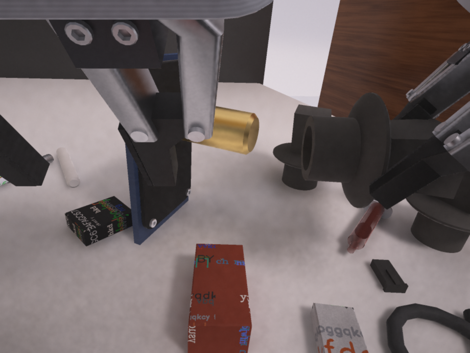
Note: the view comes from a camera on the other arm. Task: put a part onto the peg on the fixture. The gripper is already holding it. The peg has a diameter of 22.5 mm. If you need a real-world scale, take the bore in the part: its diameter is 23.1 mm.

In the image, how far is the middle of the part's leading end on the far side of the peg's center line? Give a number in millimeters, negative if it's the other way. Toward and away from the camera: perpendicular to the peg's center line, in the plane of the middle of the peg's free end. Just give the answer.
1.8

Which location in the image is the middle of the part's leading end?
(307, 148)

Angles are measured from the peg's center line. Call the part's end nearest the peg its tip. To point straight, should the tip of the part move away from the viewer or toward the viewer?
away

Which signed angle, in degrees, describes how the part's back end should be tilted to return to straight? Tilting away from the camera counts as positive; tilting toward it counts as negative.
-16°

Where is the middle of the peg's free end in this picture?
(253, 134)

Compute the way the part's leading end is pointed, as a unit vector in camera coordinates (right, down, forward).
[-1.00, -0.06, 0.05]

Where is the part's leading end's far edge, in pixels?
(301, 148)

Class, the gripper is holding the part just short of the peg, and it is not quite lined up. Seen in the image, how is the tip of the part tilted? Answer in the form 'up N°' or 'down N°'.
down 8°

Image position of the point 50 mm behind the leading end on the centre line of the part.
(407, 154)

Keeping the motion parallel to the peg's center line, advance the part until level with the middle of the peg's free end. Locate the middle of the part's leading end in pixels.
(254, 137)
